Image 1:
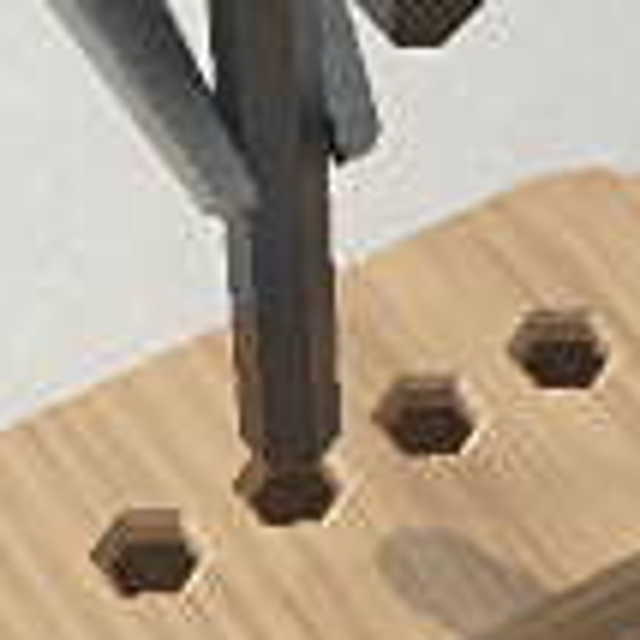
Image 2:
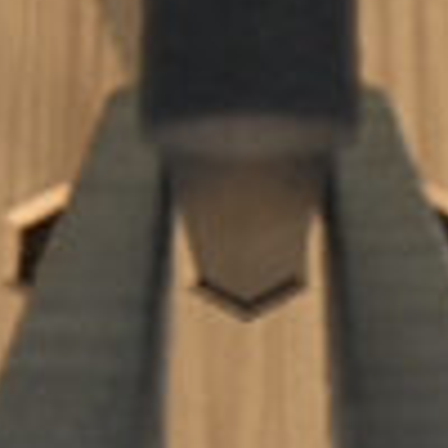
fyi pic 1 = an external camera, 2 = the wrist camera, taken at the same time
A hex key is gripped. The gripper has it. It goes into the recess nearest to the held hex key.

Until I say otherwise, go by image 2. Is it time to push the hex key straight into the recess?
Yes. It's lined up and straight, so slide it straight in.
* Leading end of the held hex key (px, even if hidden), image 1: (291, 438)
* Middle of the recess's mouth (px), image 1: (293, 483)
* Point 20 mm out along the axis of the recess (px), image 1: (283, 312)
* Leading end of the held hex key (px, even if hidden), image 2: (246, 245)
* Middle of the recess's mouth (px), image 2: (246, 254)
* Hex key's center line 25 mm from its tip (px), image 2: (247, 193)
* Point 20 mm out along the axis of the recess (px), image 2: (246, 218)
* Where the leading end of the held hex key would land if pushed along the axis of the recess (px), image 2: (246, 253)
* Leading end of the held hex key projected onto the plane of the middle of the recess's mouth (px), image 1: (293, 483)
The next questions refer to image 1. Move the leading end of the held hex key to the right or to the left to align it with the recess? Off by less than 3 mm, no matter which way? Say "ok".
ok
